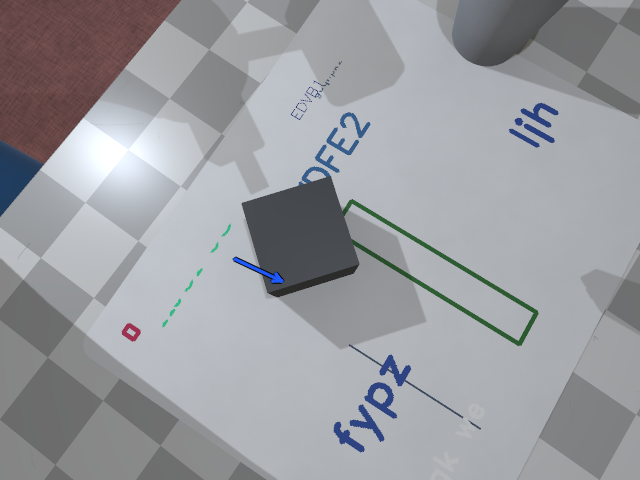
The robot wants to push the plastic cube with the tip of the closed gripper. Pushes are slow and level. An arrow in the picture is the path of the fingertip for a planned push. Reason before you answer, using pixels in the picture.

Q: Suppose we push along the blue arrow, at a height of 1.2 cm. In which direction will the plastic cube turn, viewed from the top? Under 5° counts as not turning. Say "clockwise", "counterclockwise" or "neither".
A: Center of mass: (302, 241)
Path: (235, 259) to (281, 280)
Looking along the push, its line passes 2.7 cm right of the center of mass.
Pushing on the right turns it counterclockwise.
Answer: counterclockwise
